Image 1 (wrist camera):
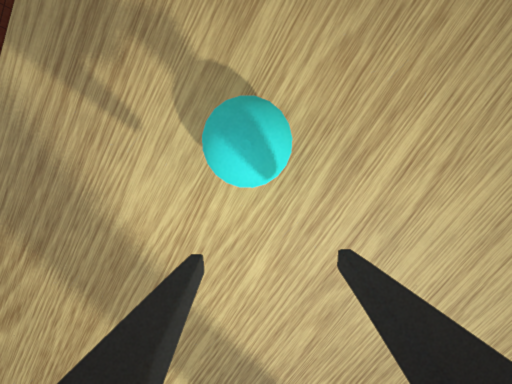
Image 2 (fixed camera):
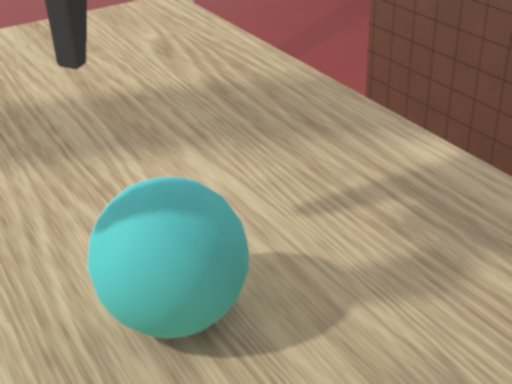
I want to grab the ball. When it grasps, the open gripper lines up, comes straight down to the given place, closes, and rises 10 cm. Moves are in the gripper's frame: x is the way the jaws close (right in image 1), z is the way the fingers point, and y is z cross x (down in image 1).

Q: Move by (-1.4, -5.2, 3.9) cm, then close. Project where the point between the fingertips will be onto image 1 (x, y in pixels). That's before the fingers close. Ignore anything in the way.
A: (244, 159)

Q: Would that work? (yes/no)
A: no
